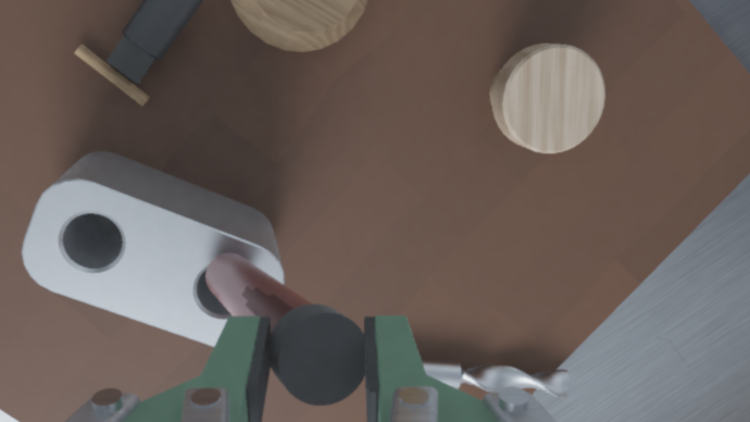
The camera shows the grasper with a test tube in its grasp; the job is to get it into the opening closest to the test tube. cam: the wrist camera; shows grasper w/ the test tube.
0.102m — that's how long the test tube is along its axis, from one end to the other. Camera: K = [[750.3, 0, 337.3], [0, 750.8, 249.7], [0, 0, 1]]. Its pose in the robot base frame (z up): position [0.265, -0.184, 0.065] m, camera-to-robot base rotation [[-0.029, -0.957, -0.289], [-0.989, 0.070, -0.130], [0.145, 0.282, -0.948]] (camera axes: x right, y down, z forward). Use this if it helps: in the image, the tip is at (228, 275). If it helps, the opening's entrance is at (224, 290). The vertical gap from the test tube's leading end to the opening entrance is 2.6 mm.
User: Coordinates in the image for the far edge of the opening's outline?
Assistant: (224, 316)

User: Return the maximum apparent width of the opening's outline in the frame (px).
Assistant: 56

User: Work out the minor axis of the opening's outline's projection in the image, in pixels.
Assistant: 52

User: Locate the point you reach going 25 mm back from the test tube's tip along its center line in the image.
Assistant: (243, 288)

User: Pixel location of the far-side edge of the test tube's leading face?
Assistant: (229, 295)

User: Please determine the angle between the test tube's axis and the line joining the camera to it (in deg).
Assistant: 13

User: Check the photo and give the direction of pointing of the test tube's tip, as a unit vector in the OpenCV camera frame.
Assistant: [-0.31, -0.12, 0.94]

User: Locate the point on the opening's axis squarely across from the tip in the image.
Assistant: (224, 293)

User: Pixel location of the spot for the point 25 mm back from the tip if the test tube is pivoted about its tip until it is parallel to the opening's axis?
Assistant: (228, 303)

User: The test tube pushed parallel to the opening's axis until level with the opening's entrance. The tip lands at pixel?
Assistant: (228, 272)

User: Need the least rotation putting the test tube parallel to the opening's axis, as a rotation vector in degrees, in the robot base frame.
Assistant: [-10, -9, 0]

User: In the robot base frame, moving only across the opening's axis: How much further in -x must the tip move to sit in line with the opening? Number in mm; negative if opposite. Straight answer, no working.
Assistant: +5.7

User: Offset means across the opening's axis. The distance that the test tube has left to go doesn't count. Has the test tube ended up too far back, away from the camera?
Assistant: No

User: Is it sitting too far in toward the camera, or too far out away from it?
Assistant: Too far in toward the camera

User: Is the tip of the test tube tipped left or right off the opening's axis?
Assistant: left

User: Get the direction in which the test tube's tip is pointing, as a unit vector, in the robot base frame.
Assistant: [-0.15, 0.17, -0.97]

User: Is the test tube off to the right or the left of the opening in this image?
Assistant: The right

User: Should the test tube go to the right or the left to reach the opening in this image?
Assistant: The left

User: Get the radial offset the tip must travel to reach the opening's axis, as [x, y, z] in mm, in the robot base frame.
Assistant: [-5.7, 1.6, 0.0]

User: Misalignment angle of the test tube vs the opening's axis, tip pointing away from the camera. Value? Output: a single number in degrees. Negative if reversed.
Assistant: +10

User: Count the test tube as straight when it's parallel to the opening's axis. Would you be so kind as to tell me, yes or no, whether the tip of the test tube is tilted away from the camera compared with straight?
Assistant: Yes
